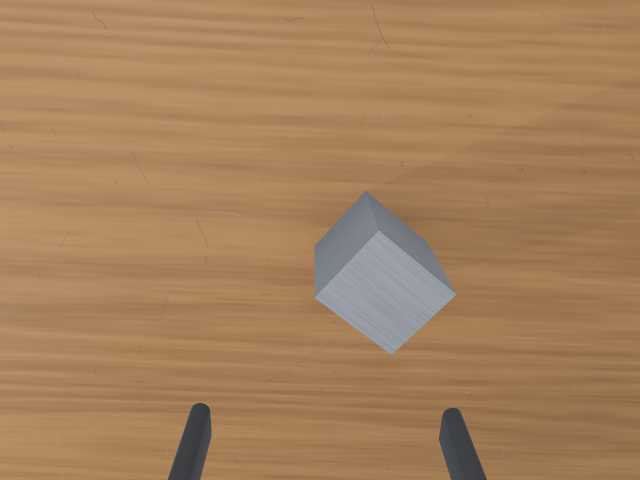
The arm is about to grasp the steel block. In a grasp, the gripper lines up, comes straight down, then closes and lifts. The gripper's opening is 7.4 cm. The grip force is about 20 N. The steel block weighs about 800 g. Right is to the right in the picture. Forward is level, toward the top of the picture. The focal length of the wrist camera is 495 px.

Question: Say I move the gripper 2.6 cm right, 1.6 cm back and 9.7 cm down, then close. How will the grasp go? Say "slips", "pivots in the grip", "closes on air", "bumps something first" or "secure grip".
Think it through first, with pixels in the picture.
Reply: Open fingertips: (300, 309) and (442, 312)
Their height above the table: 1.8 cm
Way in: clear.
The fingers overlap it by 3.8 cm from their tips.
They meet a corner or a slope.
That's too steep for friction to hold.
Answer: slips
